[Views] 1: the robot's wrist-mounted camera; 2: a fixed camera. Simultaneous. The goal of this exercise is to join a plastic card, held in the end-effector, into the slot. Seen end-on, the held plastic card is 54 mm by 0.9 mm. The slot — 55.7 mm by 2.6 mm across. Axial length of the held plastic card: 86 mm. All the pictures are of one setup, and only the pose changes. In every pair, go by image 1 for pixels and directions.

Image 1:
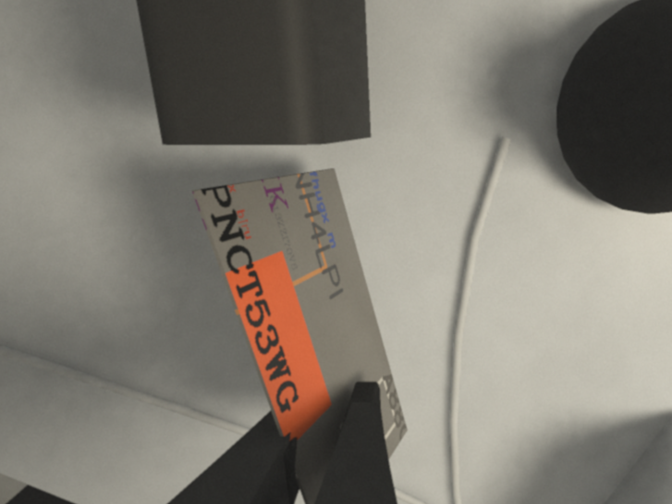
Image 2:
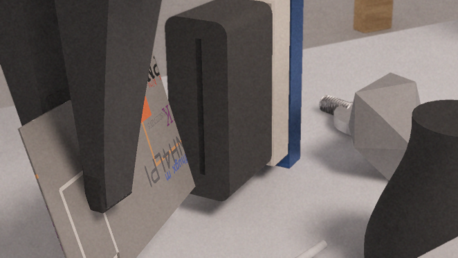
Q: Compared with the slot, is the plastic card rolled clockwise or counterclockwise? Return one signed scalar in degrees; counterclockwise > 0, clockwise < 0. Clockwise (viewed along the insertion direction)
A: 17.5
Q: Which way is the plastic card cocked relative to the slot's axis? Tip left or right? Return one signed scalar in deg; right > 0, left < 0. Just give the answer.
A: -11.6
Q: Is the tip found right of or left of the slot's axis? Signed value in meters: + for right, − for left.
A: -0.0055
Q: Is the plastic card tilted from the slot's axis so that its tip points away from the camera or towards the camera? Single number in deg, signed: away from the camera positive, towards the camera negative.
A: 7.5

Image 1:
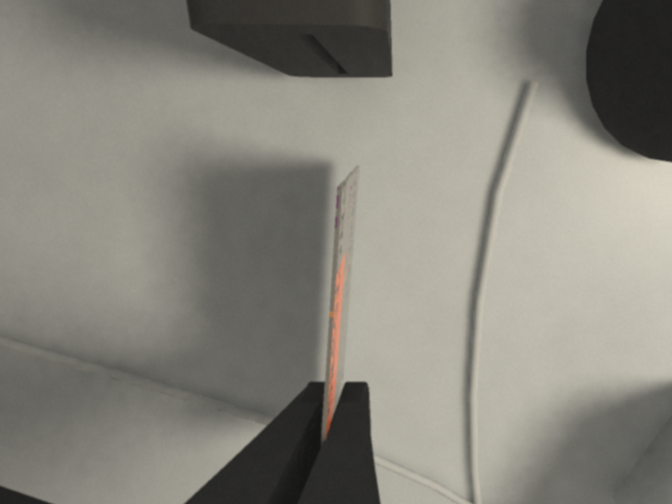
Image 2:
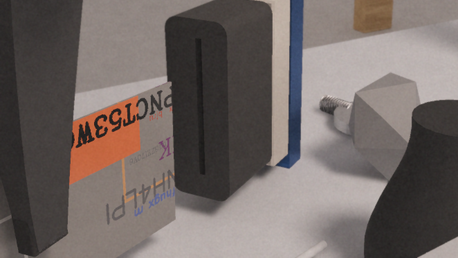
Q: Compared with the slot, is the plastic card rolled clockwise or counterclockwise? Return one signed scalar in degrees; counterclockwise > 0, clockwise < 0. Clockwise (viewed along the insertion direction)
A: -0.9
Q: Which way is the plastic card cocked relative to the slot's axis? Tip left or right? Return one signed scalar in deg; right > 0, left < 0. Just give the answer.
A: 7.5
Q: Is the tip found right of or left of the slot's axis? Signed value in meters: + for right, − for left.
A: 0.0032

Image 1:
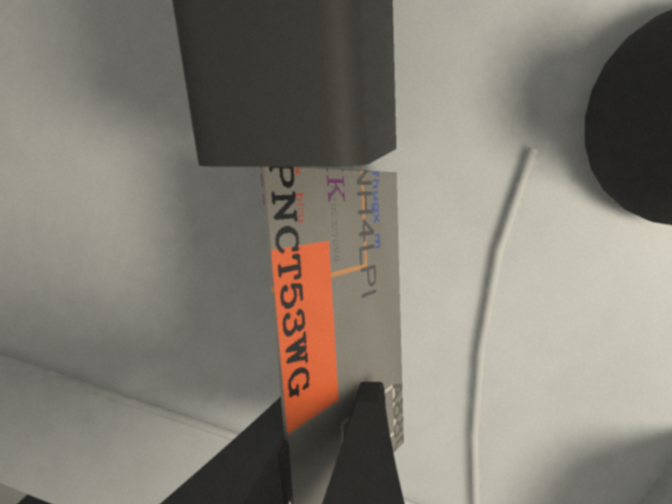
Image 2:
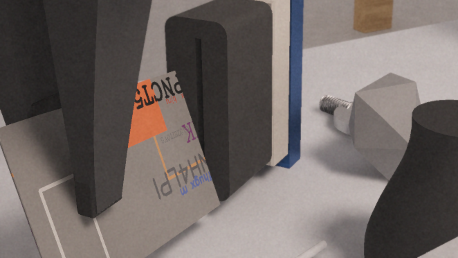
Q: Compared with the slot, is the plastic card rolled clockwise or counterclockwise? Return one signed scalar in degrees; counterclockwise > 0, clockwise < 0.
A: 23.8
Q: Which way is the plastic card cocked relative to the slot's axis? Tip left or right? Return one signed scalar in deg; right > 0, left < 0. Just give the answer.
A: 0.7
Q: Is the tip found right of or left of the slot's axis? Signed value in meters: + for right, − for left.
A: 0.0026
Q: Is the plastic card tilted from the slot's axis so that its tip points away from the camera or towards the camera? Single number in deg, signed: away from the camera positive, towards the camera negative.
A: 6.4

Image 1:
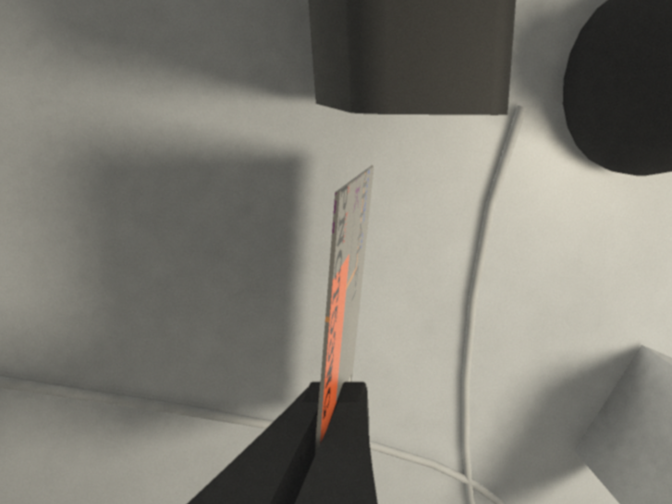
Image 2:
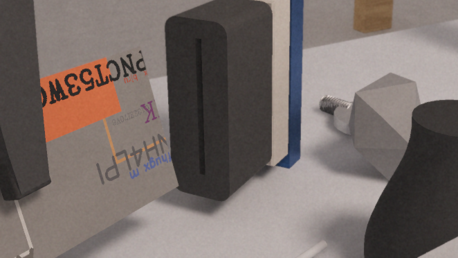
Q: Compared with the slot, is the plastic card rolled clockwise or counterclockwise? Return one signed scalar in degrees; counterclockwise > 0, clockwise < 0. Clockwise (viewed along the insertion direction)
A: 17.2
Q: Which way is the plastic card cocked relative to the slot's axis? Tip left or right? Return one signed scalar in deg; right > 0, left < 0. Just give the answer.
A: 7.8
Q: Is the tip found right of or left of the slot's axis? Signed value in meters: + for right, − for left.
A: -0.0087
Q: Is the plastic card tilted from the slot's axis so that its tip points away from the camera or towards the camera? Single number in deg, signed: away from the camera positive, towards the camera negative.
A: 1.7

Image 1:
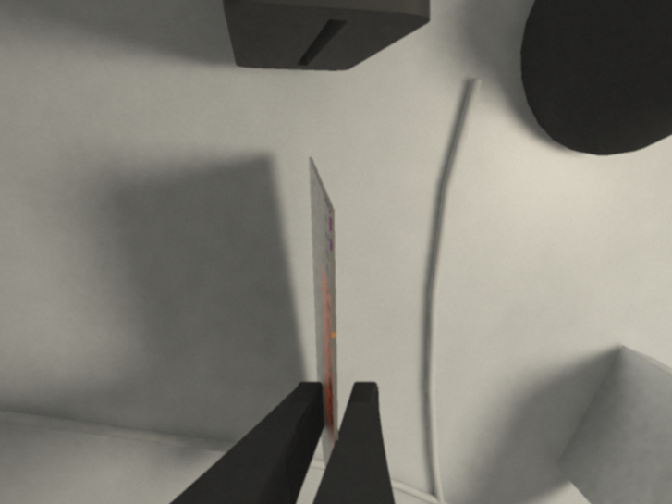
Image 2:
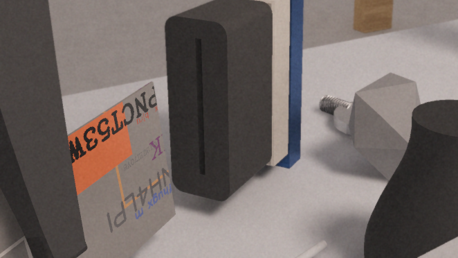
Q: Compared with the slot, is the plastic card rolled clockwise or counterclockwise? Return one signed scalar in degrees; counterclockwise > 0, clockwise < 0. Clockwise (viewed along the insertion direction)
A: 2.7
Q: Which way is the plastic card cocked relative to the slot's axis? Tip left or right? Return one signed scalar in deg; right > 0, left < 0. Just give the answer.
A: 2.9
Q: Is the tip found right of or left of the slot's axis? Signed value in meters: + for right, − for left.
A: -0.0012
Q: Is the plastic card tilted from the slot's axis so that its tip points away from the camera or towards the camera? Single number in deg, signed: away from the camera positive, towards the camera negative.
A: -5.9

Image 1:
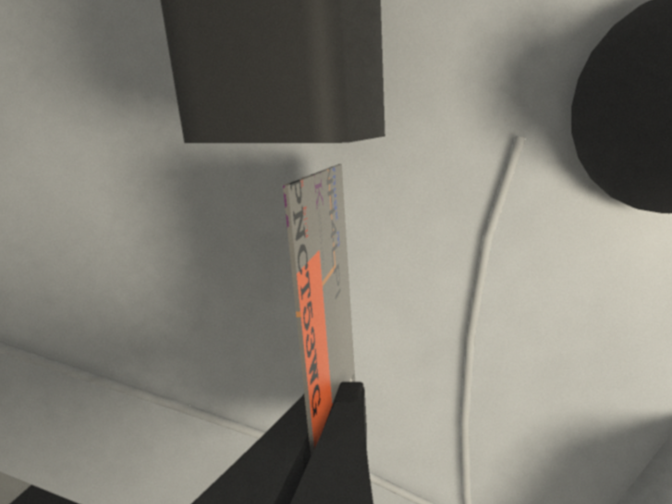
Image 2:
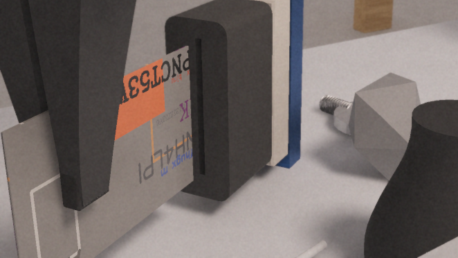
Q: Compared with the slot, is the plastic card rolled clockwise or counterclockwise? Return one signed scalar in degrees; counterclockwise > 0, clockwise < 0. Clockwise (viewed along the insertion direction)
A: 0.0
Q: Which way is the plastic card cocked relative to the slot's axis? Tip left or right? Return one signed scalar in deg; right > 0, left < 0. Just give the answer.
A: 0.0
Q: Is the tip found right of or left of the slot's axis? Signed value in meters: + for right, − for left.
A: 0.0000
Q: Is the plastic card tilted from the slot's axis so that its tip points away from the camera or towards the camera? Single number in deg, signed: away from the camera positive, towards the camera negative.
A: 0.0
